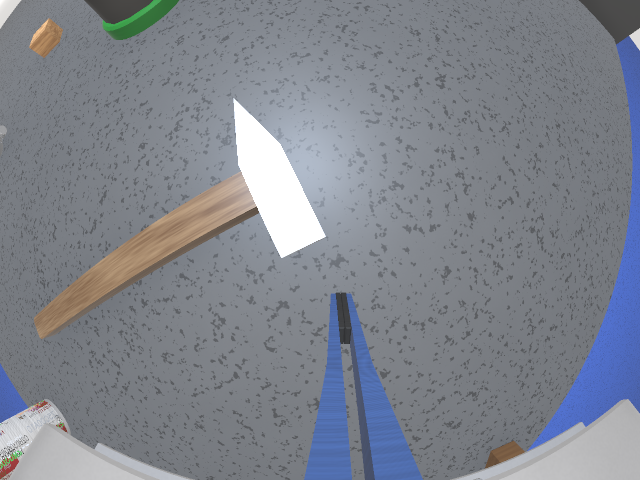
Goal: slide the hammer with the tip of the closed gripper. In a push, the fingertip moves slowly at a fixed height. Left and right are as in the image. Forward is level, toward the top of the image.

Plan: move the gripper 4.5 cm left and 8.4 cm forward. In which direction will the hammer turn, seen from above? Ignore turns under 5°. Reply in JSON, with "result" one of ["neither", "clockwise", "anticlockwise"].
{"result": "anticlockwise"}
